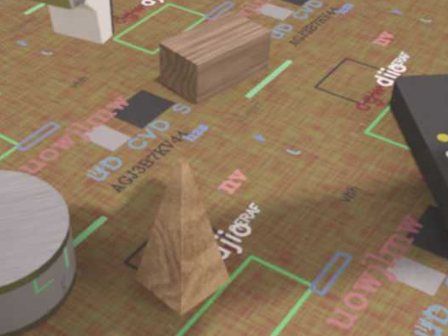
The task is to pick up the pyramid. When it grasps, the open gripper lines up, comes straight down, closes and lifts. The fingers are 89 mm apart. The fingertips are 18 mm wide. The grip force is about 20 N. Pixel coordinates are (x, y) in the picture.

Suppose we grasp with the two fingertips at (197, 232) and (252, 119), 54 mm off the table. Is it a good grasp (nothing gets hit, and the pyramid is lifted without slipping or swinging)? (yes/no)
no
